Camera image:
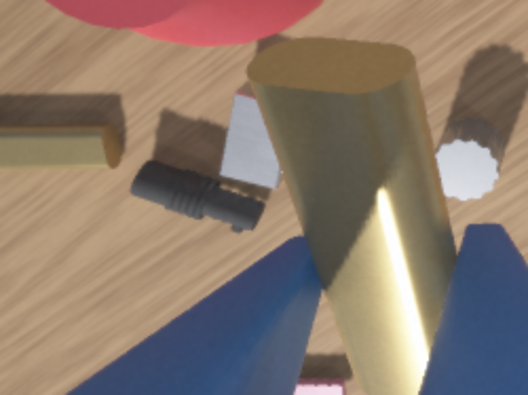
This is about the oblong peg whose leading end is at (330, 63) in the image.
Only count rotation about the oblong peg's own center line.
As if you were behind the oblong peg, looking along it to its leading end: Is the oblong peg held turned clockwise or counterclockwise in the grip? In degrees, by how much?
16° counterclockwise
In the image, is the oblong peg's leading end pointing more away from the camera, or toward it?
toward
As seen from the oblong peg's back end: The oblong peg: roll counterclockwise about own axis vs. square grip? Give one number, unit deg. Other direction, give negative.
+16
